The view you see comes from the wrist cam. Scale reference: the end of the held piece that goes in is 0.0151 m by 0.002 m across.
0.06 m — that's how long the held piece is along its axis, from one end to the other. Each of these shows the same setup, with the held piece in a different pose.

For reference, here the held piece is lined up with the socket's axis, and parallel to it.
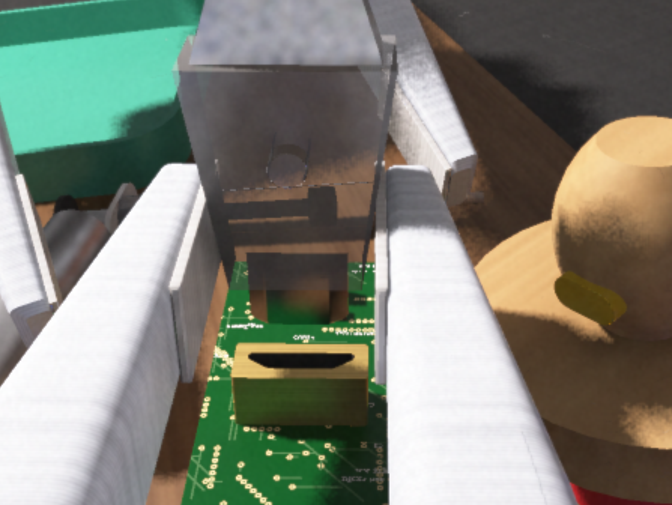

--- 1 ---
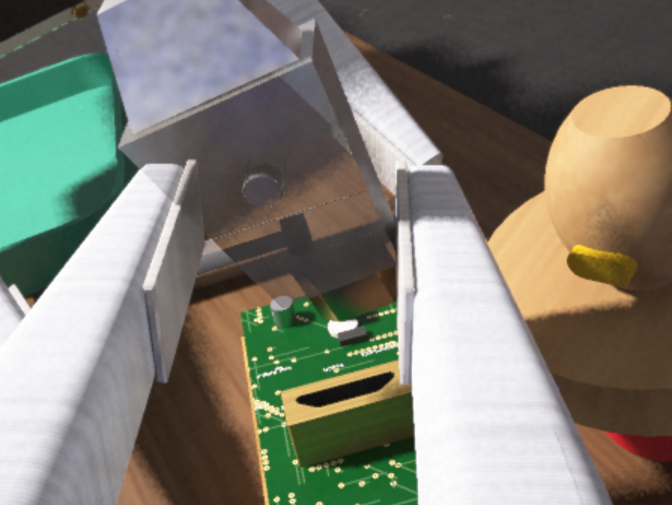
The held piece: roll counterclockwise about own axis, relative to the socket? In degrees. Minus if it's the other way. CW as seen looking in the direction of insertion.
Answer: -12
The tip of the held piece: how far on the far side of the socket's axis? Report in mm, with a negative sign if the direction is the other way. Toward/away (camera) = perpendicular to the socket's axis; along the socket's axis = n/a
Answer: -2
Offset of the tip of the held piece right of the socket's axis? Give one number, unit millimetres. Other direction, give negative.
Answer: 6
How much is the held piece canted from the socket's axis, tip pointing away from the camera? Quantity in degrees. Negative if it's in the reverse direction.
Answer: 0
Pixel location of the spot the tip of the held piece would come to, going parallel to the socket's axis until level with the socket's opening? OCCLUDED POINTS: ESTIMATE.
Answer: (384, 390)

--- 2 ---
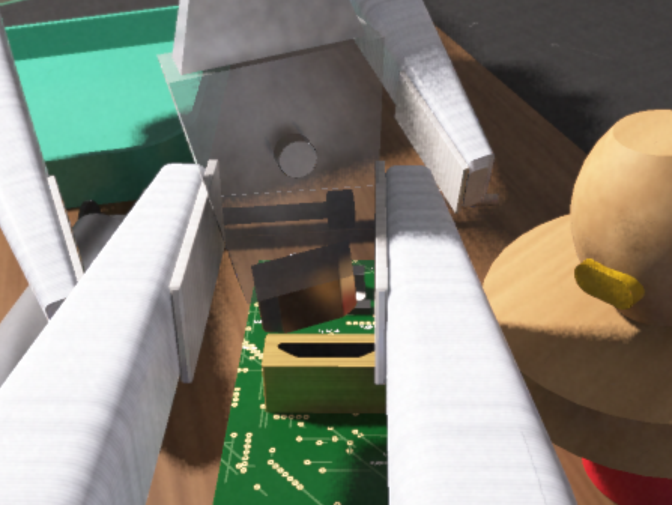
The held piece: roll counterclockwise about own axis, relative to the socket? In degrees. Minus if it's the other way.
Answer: 19
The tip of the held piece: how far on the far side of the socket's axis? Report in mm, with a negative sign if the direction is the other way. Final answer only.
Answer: -6
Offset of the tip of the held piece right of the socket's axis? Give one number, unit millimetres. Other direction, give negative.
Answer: -2
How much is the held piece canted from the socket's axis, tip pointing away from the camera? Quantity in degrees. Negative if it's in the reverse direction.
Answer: -3
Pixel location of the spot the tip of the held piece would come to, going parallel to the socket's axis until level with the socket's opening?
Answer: (314, 375)

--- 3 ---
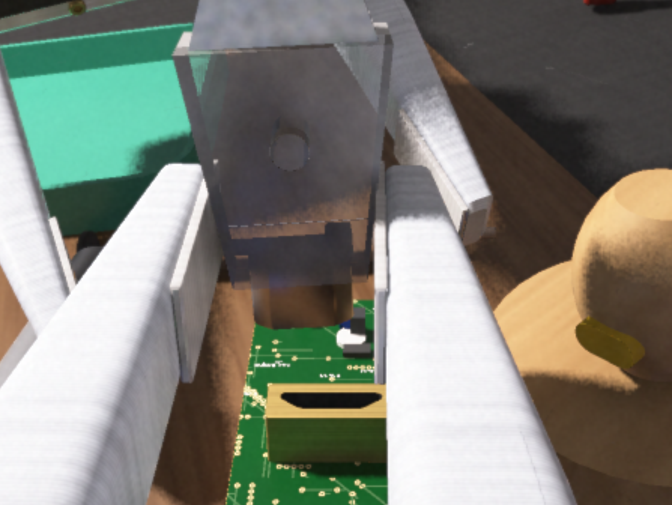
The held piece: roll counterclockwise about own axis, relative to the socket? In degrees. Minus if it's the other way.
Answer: 3
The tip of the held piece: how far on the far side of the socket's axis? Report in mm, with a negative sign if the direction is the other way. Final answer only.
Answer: -4
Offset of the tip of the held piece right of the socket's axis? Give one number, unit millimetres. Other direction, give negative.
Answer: -4
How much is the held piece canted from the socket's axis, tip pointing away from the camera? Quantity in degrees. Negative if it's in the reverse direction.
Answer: -7
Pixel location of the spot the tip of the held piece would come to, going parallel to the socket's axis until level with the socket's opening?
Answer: (307, 419)

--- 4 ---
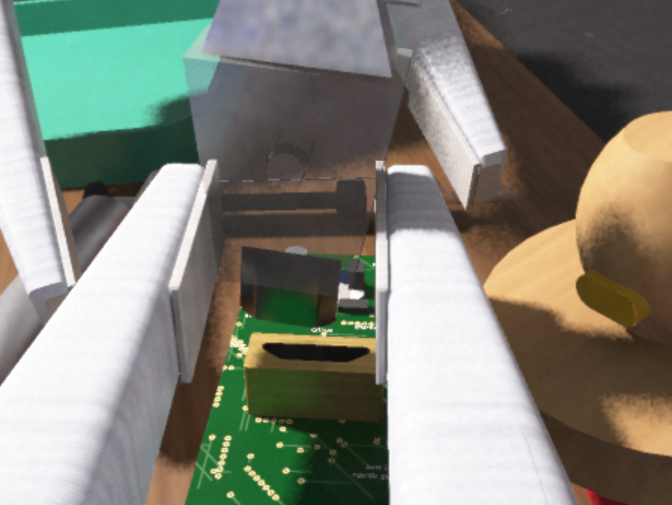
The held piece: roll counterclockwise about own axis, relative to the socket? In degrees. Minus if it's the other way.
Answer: -4
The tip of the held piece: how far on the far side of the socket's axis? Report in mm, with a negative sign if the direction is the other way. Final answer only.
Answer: 2
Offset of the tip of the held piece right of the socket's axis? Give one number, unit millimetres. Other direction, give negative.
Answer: -4
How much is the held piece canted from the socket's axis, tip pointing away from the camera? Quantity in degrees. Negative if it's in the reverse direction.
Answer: 0
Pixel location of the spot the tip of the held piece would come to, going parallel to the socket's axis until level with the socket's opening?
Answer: (287, 345)
